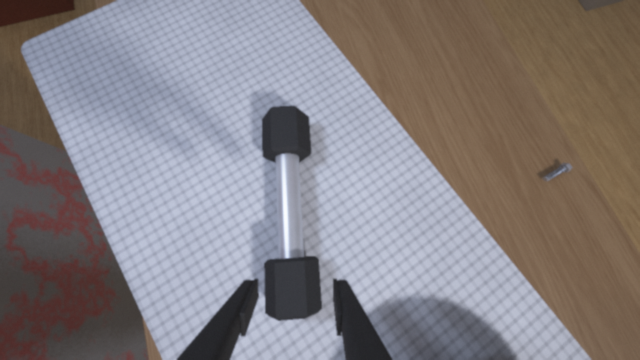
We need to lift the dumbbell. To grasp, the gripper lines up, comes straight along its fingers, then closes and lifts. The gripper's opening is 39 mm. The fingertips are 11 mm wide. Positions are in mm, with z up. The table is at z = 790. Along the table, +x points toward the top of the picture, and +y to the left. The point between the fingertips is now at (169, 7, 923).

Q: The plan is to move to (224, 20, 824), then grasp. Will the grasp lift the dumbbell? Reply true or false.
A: false

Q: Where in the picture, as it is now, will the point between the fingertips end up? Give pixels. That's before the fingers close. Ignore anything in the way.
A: (290, 211)

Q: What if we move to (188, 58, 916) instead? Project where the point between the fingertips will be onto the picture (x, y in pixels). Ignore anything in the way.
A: (207, 249)

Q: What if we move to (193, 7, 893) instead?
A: (299, 242)

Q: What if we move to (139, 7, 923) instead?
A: (294, 352)

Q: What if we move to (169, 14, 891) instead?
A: (289, 279)
